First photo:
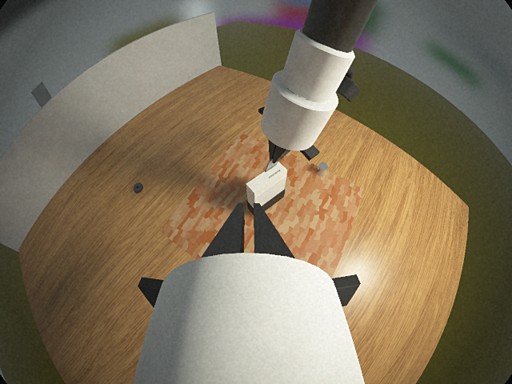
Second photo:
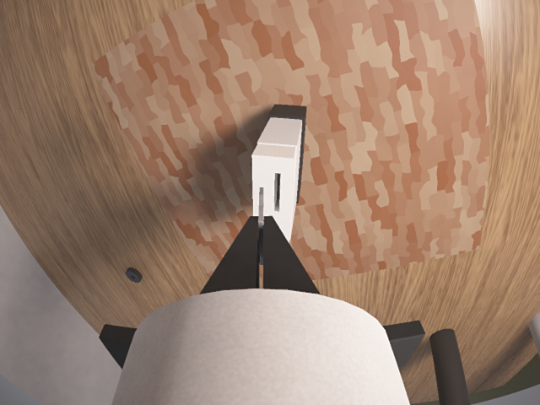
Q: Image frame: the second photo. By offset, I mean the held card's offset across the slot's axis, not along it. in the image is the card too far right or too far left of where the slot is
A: too far left
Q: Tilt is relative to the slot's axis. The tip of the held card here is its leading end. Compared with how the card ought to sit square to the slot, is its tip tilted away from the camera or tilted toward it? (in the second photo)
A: Away from the camera
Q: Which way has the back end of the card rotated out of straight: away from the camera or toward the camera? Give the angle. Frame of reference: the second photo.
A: Toward the camera, 8°
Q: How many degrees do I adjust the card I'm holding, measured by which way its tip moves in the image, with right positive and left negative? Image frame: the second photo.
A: 9°
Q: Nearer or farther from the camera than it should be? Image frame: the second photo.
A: farther
